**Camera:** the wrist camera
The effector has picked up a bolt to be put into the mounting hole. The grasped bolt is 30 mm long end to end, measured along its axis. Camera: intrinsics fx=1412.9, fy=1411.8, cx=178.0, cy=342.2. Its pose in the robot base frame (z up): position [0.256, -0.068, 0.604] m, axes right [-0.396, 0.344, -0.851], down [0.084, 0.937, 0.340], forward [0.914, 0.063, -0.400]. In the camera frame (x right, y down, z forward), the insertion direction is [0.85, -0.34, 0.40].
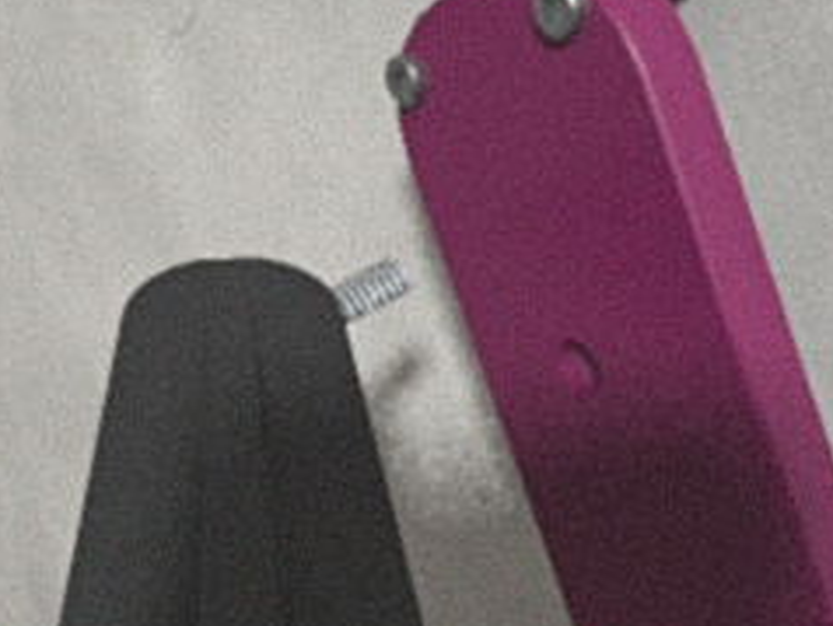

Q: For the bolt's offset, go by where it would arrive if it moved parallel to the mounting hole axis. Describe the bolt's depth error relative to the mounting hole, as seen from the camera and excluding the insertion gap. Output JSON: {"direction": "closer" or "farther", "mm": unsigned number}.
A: {"direction": "farther", "mm": 8.8}

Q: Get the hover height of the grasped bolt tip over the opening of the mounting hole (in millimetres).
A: 7.2

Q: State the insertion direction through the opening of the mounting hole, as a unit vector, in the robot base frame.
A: [0.00, 0.00, -1.00]

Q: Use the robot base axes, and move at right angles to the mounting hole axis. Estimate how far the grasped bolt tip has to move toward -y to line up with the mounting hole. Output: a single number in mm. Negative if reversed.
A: -12.9

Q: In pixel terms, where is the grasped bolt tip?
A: (400, 273)

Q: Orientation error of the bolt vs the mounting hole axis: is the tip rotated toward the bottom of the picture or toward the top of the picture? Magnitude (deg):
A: 5 deg up

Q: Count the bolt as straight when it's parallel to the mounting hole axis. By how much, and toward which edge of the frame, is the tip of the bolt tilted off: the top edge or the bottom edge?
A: 5° toward the top edge

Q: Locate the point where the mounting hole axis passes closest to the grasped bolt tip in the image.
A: (517, 397)

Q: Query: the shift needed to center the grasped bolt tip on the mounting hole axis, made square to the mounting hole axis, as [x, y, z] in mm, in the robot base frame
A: [-10.9, 12.9, 0.0]

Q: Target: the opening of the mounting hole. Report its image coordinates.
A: (578, 368)

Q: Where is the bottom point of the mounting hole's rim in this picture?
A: (591, 397)

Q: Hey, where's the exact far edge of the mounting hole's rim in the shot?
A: (560, 375)

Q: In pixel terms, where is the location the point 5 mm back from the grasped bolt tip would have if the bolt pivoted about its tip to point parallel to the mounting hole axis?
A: (357, 291)

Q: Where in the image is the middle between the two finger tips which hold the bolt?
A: (232, 341)

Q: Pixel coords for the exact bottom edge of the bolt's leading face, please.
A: (410, 292)

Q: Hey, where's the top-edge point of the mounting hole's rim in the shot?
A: (565, 340)

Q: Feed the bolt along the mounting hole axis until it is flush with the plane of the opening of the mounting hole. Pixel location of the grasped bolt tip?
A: (459, 249)
